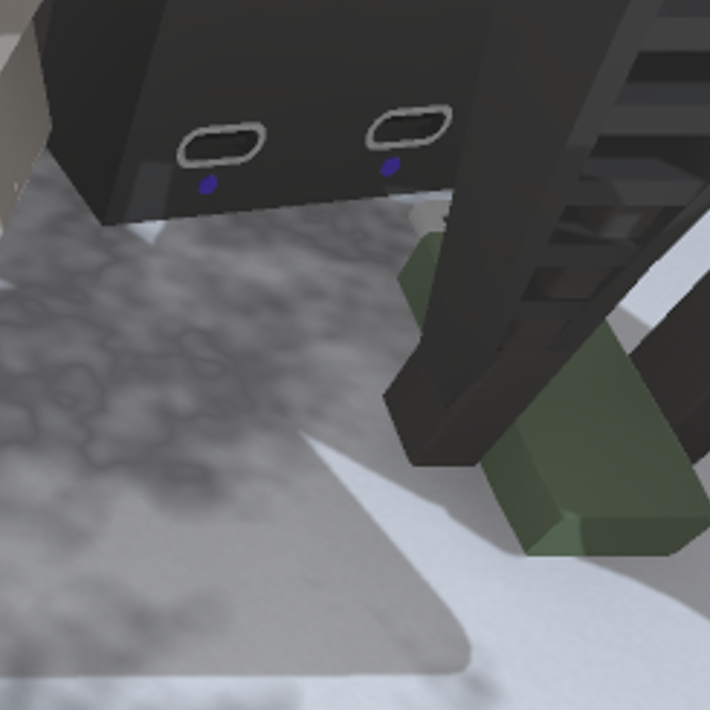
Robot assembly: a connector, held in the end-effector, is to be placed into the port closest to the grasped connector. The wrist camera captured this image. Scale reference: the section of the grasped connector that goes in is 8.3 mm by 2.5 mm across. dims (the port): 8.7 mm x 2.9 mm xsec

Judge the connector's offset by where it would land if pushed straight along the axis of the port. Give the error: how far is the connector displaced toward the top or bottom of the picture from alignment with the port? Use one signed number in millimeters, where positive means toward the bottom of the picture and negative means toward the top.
+2.8 mm
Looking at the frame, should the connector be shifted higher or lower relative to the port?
Higher
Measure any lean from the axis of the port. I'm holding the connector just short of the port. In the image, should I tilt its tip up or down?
Down
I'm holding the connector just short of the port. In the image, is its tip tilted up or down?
Up
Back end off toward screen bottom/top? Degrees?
Toward screen bottom, 11°
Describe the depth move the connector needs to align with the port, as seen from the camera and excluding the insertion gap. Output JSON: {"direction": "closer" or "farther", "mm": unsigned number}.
{"direction": "farther", "mm": 3.5}
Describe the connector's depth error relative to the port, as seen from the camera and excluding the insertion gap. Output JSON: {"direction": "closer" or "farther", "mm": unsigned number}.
{"direction": "closer", "mm": 3.5}
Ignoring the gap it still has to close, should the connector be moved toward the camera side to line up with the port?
No
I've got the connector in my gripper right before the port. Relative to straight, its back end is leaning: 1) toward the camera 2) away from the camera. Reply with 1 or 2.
1
